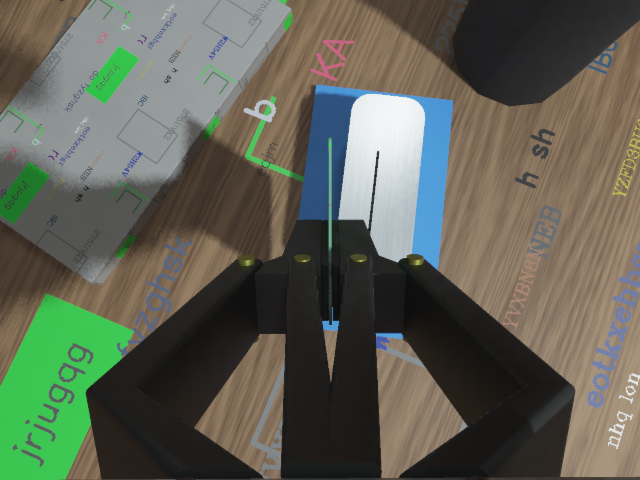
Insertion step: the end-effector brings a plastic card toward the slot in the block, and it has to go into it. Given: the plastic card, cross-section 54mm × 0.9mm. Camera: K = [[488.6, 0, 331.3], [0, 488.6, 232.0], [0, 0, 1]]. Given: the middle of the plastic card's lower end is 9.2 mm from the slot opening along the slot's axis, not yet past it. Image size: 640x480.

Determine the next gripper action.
Roll the plastic card 7° clockwise, as seen from its back end. Move the plastic card 20.1 mm to the right and 24.9 mm toward the top of the picture. Then push it straight in.
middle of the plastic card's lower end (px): [330, 253]
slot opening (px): [372, 204]
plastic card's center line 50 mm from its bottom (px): [330, 242]
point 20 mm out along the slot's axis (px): [376, 195]
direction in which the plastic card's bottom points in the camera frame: [0.00, 0.13, 0.99]
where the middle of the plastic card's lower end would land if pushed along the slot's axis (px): [330, 255]
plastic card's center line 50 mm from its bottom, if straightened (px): [331, 240]
